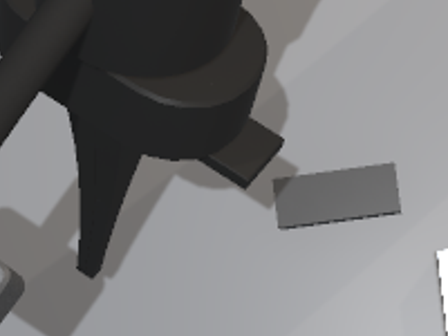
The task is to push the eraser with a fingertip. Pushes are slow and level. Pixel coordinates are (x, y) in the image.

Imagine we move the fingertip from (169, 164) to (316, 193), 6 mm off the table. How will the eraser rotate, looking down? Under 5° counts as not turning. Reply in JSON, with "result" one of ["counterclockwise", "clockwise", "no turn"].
{"result": "no turn"}
